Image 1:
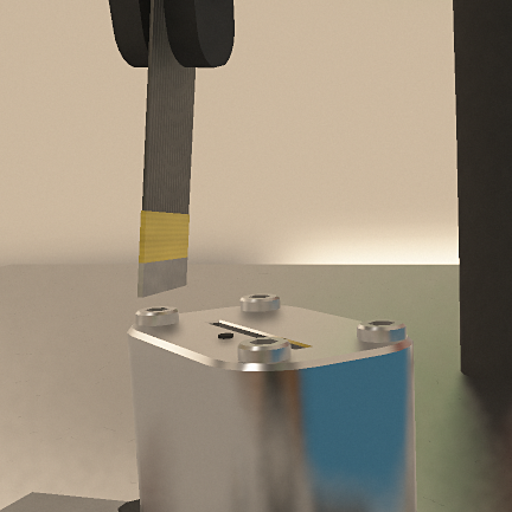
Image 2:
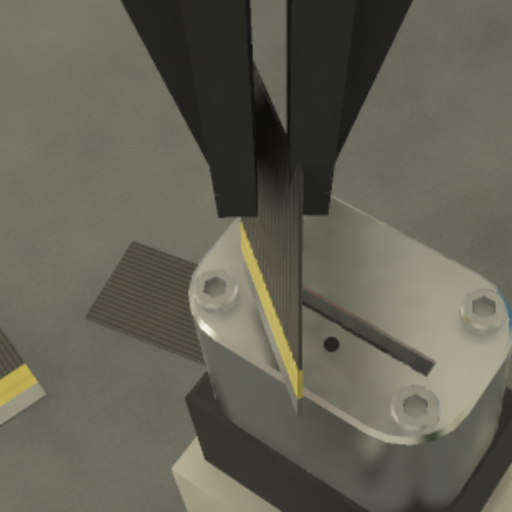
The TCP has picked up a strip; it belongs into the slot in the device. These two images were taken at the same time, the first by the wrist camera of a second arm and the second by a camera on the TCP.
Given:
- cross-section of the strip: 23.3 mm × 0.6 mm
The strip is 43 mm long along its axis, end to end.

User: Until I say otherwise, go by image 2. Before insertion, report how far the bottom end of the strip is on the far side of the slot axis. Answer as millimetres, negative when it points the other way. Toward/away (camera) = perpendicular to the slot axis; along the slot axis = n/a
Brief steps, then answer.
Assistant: Image 2: tip at (271, 338), slot at (349, 321)
Image 1: tip at (164, 290), slot at (253, 333)
Let g be the gap along the axis, d the offset away from image 2's camera, and s the offset to the right in image 2
s ≈ -10.2 mm
In image 2 it looks -1.6 mm out along the axis: 0.49 g + 0.87 d + 0.06 s = -1.6
In image 1 it looks 6.1 mm out along the axis: 0.98 g + 0.17 d - 0.07 s = 6.1
Solving: g = 6.3 mm, d = -4.7 mm
=> -4.7
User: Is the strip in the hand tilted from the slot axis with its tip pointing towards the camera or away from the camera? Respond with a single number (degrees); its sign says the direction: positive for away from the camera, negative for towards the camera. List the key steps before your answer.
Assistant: Tip at (271, 338)
30 mm back along its center line: (266, 177)
If it were straight, that would be at (247, 201)
The difference has a component of 22.8 px away from the camera
At about 7.71 px/mm, that's 22.8 / 7.71 = 3.0 mm
Its top leans asin(3.0 / 30) = 6° that way, so its tip points towards the camera
=> -6
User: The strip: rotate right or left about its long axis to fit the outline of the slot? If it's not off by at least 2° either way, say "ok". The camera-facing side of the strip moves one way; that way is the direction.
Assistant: right
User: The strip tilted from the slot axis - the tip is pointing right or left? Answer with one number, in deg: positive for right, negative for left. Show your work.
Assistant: Tip at (271, 338)
30 mm back along its center line: (266, 177)
If it were straight, that would be at (247, 201)
The difference has a component of 21.2 px right
At about 9.5 px/mm, that's 21.2 / 9.5 = 2.2 mm
Its top leans asin(2.2 / 30) = 4° that way, so its tip points left
=> -4
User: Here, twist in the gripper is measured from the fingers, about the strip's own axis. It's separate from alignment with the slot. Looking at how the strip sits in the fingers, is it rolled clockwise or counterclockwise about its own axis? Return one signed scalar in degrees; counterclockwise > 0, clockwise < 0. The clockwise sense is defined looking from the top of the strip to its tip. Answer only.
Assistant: 16
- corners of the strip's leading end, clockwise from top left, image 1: (138, 297), (181, 285), (185, 285), (143, 297)
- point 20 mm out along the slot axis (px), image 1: (245, 179)
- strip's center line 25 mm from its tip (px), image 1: (173, 92)
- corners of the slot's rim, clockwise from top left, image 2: (277, 272), (433, 362), (425, 374), (268, 283)
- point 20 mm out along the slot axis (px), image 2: (344, 238)
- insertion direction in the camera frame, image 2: [0.08, 0.57, 0.82]
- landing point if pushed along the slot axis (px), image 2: (275, 361)
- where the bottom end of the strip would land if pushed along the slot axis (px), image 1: (167, 338)
